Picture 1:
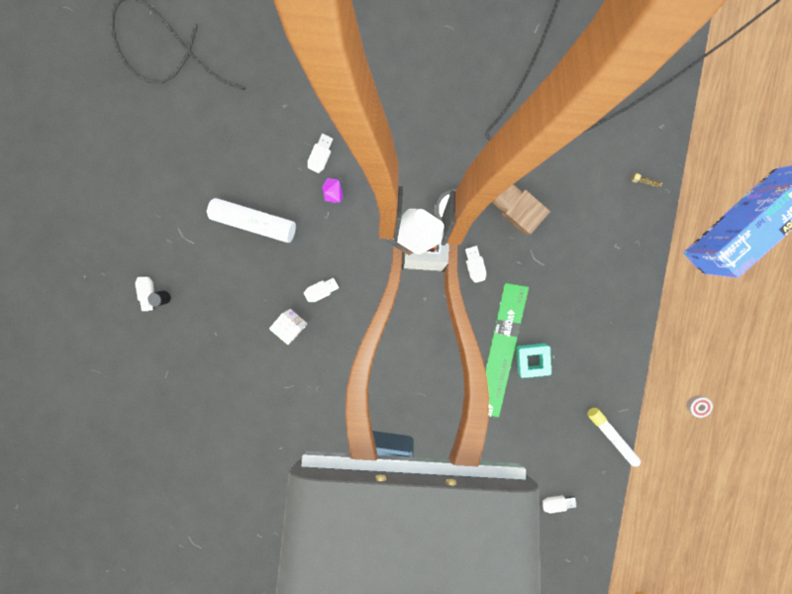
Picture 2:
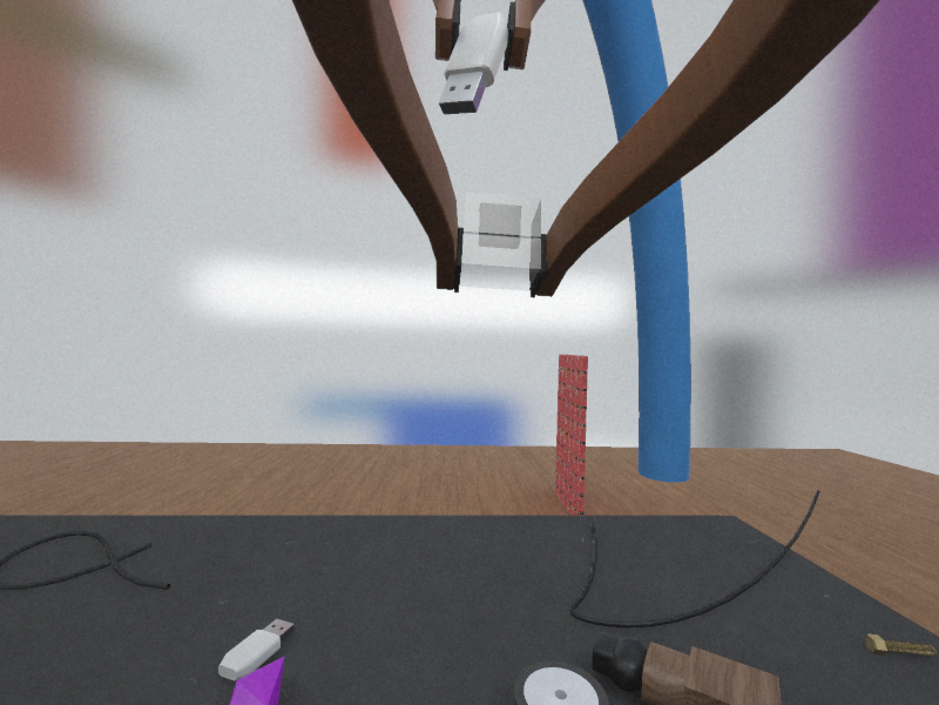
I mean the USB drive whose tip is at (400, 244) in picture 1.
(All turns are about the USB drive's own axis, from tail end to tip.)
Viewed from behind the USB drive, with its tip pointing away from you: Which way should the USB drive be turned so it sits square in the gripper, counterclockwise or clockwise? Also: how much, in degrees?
24 degrees counterclockwise
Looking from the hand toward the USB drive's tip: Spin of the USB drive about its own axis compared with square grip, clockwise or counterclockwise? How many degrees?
24 degrees clockwise
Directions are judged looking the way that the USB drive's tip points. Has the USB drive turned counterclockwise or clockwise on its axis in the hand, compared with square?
clockwise
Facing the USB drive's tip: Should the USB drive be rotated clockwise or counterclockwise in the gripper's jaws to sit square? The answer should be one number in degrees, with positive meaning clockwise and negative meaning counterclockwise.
24
